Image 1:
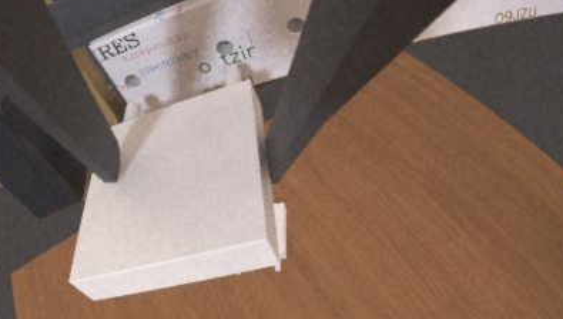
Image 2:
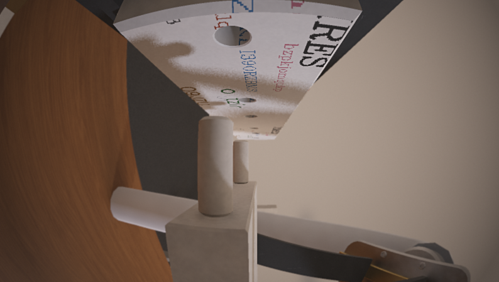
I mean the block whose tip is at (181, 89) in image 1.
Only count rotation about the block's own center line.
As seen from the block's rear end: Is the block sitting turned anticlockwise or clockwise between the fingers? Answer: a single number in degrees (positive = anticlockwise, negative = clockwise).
23

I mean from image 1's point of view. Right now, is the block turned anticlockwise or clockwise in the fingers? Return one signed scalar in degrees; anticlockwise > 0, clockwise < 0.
23

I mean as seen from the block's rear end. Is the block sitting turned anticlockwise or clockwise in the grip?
anticlockwise

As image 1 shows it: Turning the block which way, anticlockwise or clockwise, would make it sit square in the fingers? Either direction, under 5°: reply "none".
clockwise
